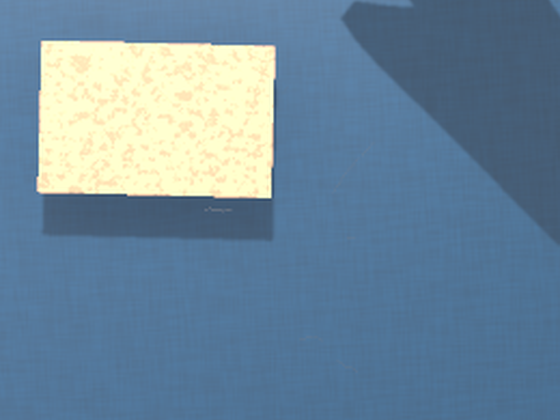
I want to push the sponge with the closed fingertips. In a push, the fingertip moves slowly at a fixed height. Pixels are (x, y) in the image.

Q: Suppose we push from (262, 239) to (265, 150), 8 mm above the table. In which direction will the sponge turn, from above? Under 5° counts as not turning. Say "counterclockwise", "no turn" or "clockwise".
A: counterclockwise
